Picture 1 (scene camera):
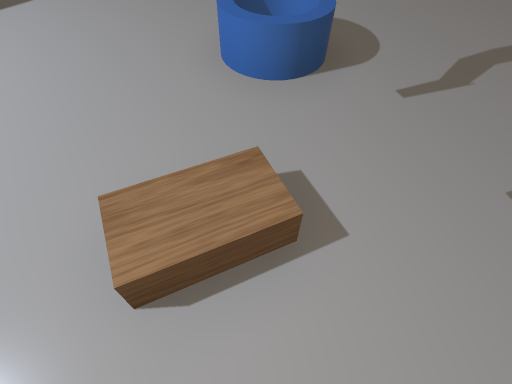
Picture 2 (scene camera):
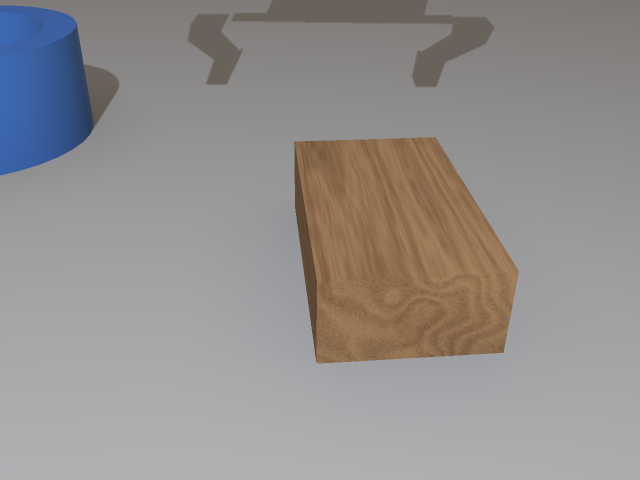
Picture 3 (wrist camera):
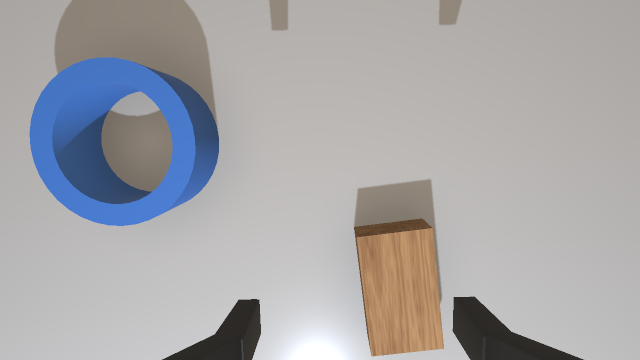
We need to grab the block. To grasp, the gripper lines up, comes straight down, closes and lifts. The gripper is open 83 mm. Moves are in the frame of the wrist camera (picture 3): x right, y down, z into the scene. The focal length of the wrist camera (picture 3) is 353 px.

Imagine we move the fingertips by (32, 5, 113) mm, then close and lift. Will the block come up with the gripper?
Yes

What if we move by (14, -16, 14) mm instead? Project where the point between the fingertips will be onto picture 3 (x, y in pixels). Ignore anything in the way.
(383, 270)

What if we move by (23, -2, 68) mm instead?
(381, 270)

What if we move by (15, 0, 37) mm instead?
(376, 288)
